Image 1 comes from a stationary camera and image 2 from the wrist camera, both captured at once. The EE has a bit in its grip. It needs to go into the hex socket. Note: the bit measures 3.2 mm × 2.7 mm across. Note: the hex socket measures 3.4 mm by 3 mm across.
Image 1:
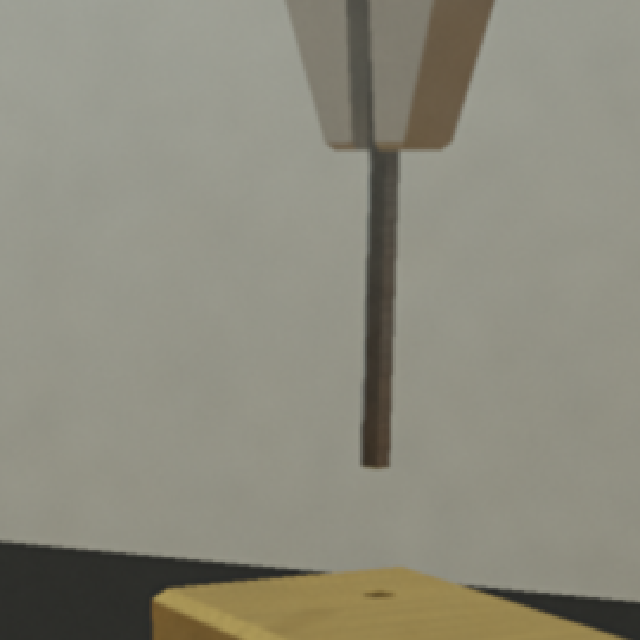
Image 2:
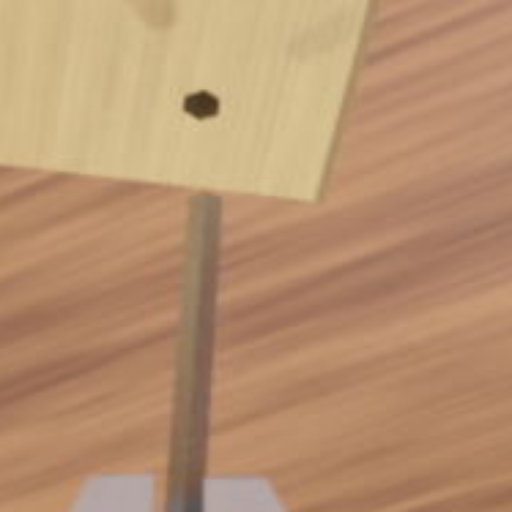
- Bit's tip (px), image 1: [374, 466]
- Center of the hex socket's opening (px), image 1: [379, 593]
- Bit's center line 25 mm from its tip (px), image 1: [382, 208]
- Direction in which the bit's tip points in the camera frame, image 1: [-0.02, 0.98, 0.17]
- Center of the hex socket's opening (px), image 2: [201, 106]
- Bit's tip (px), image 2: [205, 203]
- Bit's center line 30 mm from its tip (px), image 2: [185, 489]
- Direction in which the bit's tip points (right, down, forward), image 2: [0.05, -0.72, 0.69]
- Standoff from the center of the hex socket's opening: 12.6 mm
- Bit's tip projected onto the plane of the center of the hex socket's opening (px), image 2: [205, 102]
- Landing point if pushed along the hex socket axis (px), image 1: [374, 593]

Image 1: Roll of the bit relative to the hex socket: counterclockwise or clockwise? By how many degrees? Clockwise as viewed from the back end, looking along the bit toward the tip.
Counterclockwise, 8.3 deg

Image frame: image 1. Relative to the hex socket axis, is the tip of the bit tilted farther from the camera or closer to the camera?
Farther

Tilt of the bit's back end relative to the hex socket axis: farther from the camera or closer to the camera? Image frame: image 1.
Closer

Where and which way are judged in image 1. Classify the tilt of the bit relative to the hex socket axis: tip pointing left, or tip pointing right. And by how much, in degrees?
Left, 1.4 deg

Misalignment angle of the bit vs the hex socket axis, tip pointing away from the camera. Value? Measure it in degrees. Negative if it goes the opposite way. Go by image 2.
+0.4
